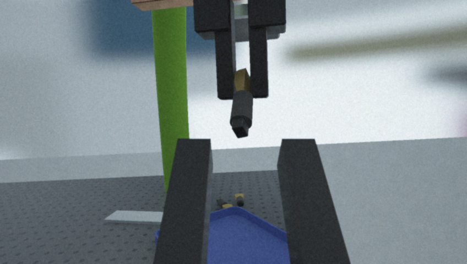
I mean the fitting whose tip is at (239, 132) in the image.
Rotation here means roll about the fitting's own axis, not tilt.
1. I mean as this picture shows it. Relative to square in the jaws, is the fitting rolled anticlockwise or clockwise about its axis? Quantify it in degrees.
14° anticlockwise
